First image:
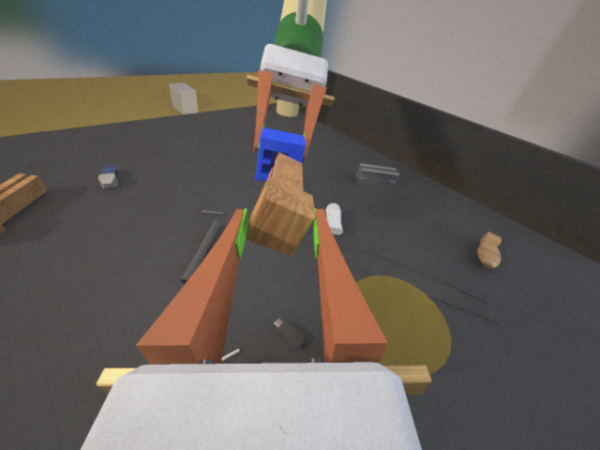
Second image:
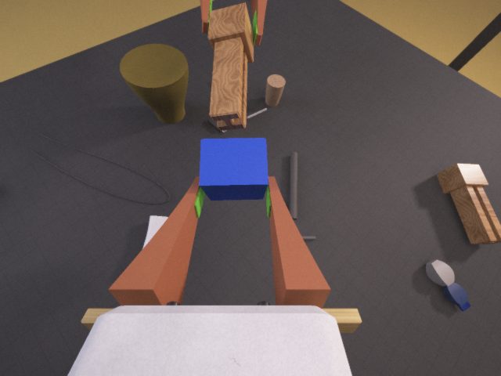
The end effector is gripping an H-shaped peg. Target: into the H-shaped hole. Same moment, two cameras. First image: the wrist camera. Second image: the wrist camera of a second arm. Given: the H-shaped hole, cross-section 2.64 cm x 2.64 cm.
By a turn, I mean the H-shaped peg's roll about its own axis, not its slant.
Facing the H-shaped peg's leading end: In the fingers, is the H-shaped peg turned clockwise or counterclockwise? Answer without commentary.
counterclockwise
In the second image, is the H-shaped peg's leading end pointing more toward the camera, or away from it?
toward
